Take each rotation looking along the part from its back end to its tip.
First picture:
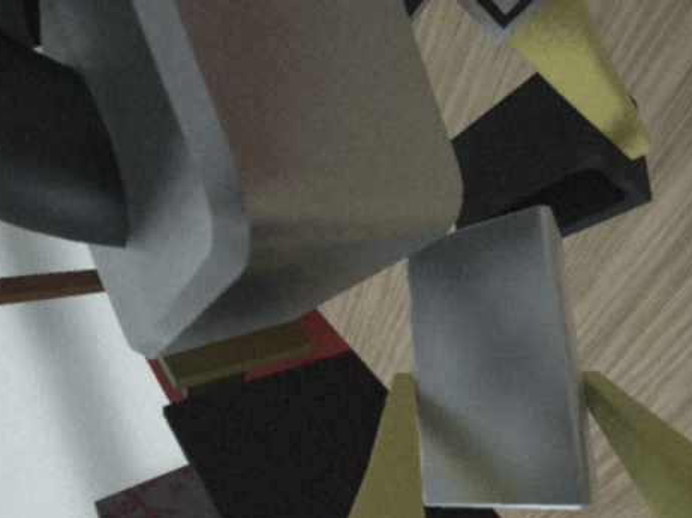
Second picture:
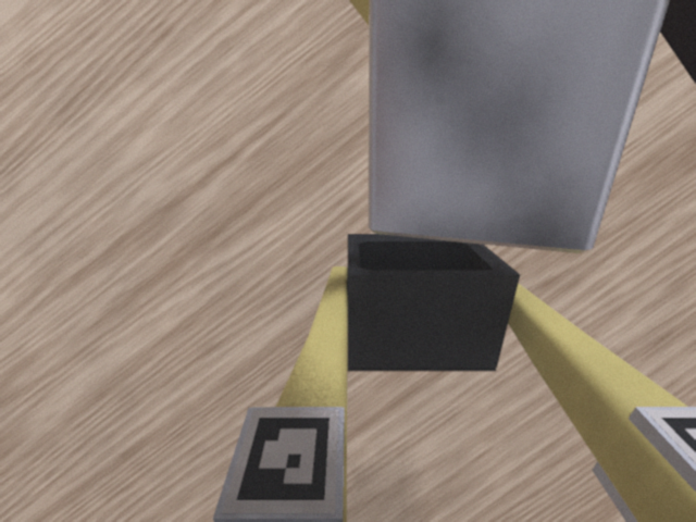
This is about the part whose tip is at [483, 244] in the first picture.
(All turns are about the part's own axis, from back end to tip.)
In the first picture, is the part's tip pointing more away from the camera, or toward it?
Away
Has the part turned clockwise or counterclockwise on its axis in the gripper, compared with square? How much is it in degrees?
Counterclockwise, 28 degrees
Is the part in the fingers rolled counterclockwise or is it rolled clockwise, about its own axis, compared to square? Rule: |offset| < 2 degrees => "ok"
Counterclockwise
